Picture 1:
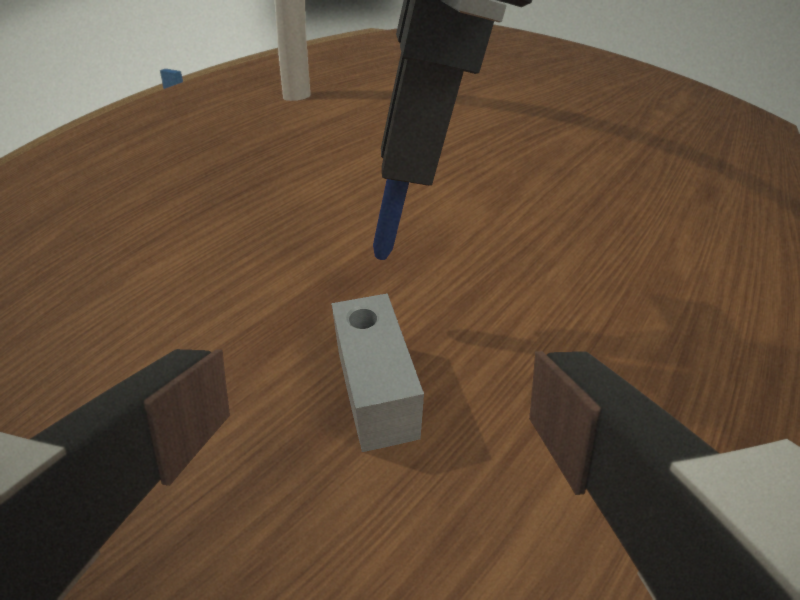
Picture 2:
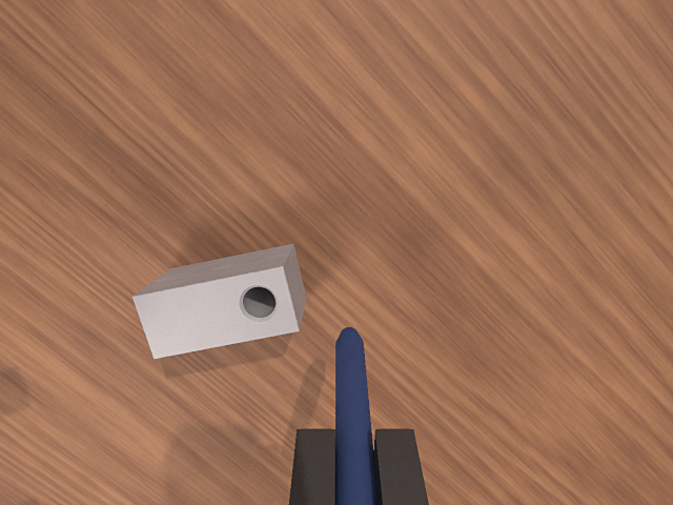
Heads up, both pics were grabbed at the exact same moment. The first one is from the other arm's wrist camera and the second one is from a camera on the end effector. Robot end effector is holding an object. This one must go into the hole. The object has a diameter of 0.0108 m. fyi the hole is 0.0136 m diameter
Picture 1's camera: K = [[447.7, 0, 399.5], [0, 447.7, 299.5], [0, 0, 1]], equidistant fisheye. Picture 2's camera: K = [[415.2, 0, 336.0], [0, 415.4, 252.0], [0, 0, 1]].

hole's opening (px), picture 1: (362, 316)
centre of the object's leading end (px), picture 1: (380, 256)
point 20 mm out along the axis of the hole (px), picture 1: (360, 285)
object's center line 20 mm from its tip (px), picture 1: (387, 225)
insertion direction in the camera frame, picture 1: [0.00, 0.73, 0.69]
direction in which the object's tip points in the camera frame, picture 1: [-0.20, 0.72, 0.66]
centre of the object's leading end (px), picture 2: (349, 334)
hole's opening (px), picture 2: (258, 303)
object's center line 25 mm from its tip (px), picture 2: (351, 379)
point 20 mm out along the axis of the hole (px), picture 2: (248, 324)
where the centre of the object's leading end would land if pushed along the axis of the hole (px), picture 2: (348, 325)
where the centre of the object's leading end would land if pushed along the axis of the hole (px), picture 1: (381, 267)
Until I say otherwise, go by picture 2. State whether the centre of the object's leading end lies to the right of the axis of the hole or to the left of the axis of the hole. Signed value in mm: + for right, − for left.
+38.0
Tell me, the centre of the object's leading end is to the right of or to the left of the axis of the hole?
right
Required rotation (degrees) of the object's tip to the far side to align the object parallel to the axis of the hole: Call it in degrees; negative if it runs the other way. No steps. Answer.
+11
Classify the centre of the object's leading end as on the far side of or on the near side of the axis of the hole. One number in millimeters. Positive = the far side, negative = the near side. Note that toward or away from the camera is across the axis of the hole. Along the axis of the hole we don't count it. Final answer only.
+1.9
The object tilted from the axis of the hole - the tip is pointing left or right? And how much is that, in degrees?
left, 3°
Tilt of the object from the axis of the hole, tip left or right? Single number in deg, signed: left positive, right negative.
+3
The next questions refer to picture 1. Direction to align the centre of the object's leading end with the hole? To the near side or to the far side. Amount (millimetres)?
near side, 36.5 mm
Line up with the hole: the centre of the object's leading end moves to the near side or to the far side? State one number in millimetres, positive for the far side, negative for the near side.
-36.5
